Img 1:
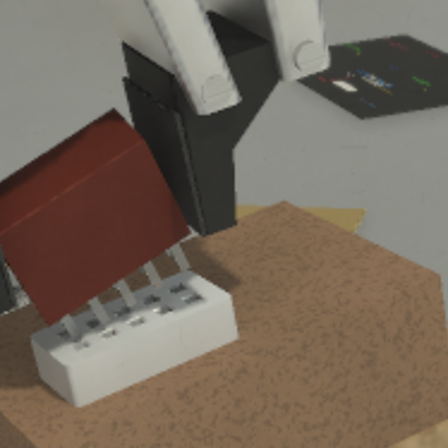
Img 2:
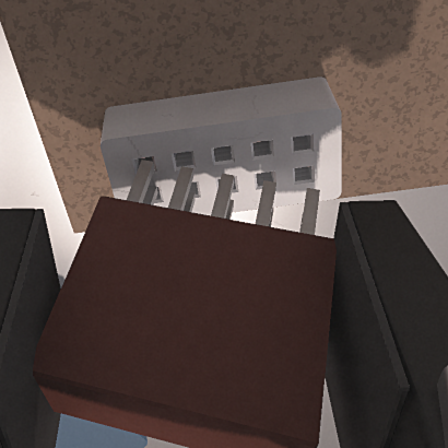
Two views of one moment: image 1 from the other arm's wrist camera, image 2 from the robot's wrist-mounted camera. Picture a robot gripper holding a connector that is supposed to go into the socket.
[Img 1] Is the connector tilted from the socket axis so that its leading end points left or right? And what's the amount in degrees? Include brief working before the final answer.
Leading end at (124, 294)
20 mm back along its center line: (75, 207)
If it were straight, that would be at (98, 179)
The difference has a component of 28.4 px left
At about 6.55 px/mm, that's 28.4 / 6.55 = 4.3 mm
Its back end leans asin(4.3 / 20) = 12° that way, so its leading end points right
So: Right, 12 deg
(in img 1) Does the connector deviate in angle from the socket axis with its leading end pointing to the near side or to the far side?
Far side
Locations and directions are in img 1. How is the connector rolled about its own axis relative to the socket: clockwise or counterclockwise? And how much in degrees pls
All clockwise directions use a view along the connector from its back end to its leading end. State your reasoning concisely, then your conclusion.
Across its leading end, its midline runs from (67, 331) to (181, 256)
Matched to the socket, that would run from (71, 335) to (177, 252)
So it's rolled about 7° clockwise
So: Clockwise, 7 deg
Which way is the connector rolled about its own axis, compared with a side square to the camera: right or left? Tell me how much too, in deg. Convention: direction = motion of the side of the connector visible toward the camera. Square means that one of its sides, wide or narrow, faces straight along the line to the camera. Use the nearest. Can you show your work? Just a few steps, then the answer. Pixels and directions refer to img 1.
Across its leading end, its midline runs from (67, 331) to (181, 256)
Square to the camera, that would run from (65, 328) to (184, 260)
So it's rolled about 5° right
So: Right, 5 deg
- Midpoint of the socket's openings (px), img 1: (129, 316)
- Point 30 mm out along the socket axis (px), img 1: (90, 143)
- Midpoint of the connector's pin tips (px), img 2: (228, 190)
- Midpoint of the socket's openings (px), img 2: (225, 170)
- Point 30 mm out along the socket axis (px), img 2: (256, 384)
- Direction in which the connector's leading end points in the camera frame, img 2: [0.25, -0.72, 0.65]
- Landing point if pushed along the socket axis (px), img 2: (225, 170)
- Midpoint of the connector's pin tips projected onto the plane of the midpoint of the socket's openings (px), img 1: (129, 316)
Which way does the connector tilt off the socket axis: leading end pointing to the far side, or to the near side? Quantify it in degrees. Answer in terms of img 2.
Near side, 11 deg
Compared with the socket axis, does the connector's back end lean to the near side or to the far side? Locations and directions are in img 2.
Far side
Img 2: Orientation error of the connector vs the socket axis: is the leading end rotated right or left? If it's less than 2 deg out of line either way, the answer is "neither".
Right
